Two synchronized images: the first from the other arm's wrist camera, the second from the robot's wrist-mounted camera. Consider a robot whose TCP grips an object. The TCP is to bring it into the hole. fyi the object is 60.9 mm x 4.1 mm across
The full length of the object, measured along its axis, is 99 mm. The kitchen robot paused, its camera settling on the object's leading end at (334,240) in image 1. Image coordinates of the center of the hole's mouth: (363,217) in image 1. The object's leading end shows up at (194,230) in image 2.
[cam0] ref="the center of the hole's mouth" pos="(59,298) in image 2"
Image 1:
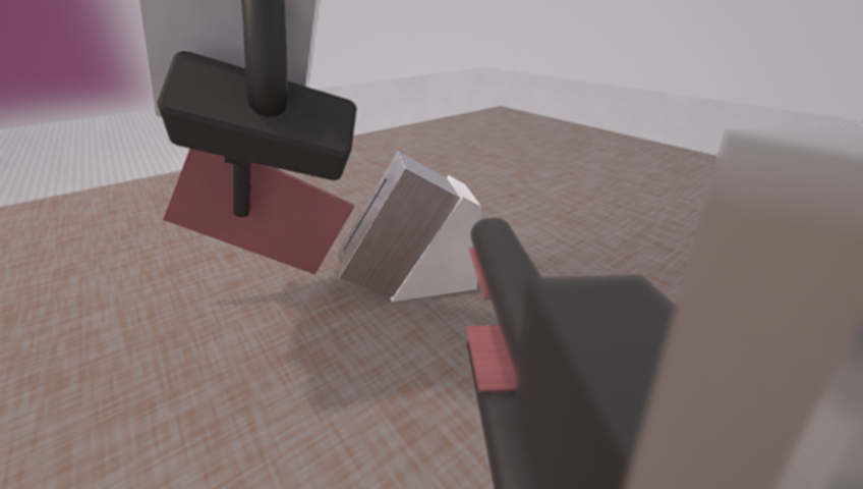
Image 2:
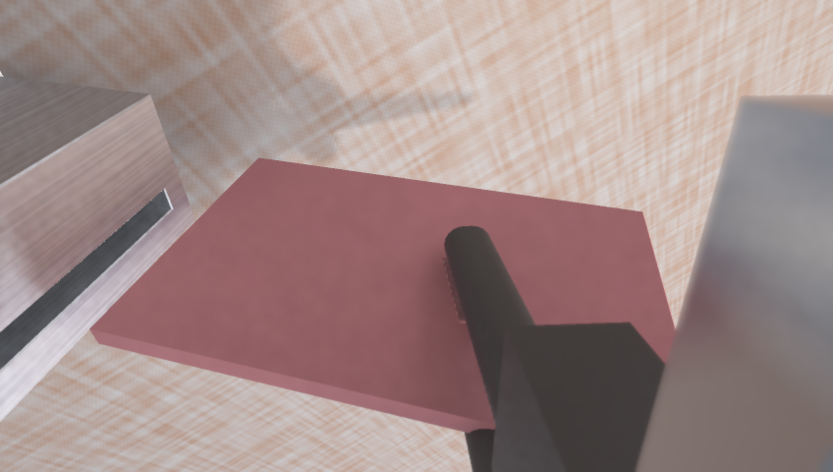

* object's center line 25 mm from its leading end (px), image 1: (299,226)
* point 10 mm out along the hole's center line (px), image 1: (349,211)
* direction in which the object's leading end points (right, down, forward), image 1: [0.82, 0.37, 0.43]
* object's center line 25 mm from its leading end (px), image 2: (297,249)
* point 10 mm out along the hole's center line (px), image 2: (107,309)
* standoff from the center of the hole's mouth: 8 mm
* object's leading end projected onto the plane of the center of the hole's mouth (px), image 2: (163,225)
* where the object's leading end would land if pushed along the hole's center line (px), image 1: (344,245)

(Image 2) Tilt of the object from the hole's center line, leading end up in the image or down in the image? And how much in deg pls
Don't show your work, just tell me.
0 degrees

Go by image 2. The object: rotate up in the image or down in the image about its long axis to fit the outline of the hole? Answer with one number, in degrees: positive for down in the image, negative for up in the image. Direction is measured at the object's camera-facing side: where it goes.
1

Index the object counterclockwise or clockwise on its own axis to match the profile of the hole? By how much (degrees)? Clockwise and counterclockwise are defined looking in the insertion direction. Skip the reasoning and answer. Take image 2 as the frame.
1 degree counterclockwise

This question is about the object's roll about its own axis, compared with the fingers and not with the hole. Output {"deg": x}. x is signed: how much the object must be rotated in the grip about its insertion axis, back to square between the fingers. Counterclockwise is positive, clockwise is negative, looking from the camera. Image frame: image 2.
{"deg": -14}

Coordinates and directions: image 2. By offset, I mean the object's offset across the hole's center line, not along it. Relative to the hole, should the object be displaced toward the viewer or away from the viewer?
Toward the viewer

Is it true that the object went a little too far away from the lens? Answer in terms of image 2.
Yes

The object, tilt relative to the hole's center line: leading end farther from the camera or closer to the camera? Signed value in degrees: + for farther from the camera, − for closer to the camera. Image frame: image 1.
0

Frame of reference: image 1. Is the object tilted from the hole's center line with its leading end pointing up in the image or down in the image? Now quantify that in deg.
0 degrees
